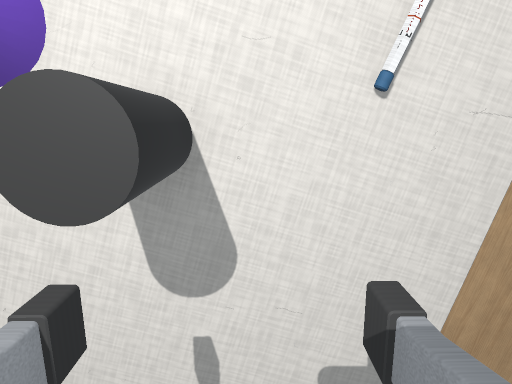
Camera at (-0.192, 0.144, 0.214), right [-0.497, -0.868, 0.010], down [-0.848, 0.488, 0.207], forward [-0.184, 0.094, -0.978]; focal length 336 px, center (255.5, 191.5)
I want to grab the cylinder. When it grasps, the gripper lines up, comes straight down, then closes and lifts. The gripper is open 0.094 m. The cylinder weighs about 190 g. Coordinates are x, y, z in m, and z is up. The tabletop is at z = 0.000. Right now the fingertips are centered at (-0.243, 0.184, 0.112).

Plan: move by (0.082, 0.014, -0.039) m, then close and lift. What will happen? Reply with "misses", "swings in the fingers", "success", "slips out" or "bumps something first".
success

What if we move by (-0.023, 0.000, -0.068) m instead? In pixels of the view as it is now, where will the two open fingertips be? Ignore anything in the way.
(170, 279) and (342, 277)

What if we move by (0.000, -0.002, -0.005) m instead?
(96, 306) and (365, 303)

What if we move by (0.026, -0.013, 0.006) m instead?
(57, 243) and (371, 240)

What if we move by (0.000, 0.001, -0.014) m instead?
(99, 298) and (349, 295)

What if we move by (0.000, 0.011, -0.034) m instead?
(102, 284) and (317, 281)

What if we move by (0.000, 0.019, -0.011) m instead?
(57, 323) and (309, 320)

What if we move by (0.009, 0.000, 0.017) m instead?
(33, 327) and (369, 323)

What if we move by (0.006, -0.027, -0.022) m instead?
(159, 242) and (400, 239)
